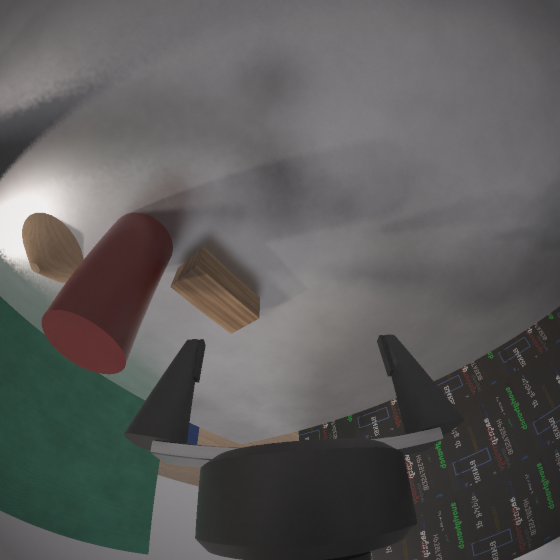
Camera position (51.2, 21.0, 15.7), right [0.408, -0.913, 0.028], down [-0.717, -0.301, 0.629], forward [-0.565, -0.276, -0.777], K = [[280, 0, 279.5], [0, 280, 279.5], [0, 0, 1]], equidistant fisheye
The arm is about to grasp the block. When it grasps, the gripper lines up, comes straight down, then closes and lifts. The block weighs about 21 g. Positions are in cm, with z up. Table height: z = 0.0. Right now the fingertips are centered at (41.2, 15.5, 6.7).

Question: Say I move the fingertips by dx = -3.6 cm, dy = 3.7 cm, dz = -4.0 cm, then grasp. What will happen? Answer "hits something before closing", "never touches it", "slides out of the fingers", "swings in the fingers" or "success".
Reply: never touches it

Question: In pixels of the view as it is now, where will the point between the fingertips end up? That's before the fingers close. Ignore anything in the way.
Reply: (216, 311)

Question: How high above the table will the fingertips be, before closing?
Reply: 2.7 cm

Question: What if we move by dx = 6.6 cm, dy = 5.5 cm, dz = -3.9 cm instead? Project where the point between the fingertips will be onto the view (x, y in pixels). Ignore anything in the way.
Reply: (241, 156)

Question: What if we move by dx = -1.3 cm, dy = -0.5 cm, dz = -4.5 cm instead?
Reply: (287, 302)
